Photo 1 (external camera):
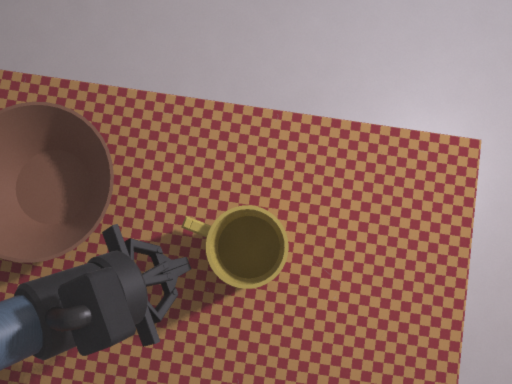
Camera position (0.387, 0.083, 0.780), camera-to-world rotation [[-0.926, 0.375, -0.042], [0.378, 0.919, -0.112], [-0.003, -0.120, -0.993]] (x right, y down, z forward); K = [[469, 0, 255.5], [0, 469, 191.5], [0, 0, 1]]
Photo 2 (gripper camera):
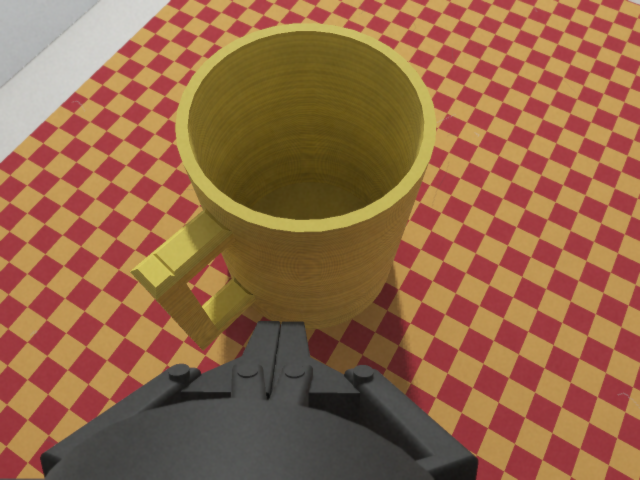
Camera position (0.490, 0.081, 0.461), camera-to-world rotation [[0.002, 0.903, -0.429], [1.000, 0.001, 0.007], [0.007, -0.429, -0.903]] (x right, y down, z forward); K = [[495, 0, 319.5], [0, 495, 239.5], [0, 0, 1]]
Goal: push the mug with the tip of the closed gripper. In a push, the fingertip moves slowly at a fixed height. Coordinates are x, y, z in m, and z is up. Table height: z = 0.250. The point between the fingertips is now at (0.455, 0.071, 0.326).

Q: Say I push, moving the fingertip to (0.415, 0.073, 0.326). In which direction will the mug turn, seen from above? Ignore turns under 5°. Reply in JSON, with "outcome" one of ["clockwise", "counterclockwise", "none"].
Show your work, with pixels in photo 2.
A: The push goes from (281, 336) to (290, 210).
In photo 2, it goes mostly up.
The center of mass is at (297, 216). Projected to the push's height, it's at (294, 166).
The push's line passes through the center of mass.
Pushing up, through the center of mass, slides it with almost no turn.
Answer: {"outcome": "none"}

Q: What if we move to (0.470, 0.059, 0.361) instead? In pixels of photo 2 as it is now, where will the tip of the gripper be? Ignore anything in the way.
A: (208, 363)

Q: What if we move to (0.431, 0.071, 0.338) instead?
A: (281, 238)

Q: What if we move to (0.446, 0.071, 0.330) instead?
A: (281, 301)

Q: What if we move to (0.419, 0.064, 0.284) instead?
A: (272, 272)

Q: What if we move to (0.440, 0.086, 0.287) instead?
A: (329, 323)

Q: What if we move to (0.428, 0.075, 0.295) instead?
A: (299, 283)
